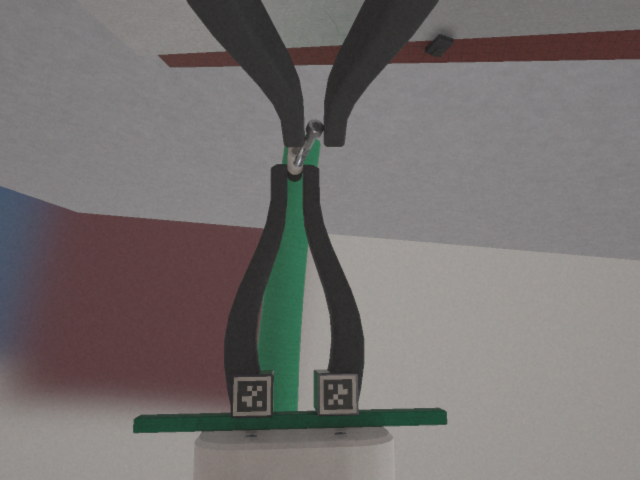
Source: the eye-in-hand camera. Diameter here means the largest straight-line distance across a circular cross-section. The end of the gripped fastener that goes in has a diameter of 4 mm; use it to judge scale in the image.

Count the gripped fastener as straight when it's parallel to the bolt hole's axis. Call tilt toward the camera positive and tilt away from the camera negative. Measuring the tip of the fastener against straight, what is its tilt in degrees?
+7°

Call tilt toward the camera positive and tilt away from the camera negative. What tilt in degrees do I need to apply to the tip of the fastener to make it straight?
-7°

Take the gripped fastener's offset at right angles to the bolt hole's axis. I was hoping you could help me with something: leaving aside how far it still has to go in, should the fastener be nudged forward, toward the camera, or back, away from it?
back

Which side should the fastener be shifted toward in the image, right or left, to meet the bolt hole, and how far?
Left, 1.0 mm

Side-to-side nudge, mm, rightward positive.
-1.0 mm

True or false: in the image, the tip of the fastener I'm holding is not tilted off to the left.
False

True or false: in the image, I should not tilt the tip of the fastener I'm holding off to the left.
True
